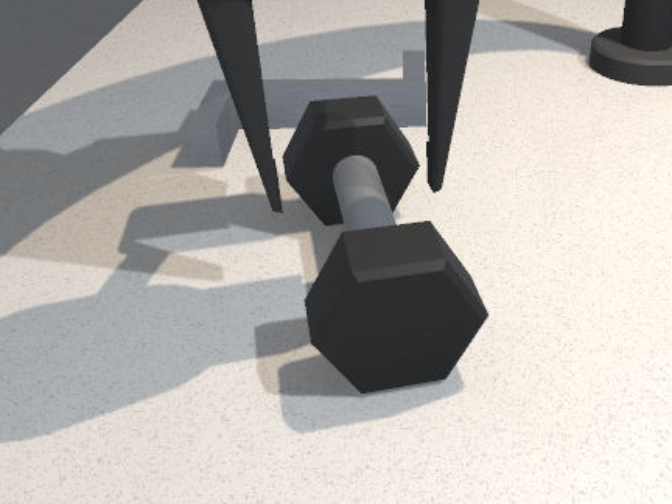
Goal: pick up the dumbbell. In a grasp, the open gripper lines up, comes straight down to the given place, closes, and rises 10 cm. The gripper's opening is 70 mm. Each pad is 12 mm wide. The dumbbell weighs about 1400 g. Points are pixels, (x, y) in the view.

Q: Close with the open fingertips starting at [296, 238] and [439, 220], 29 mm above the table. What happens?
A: It's held firmly, and lifts cleanly.
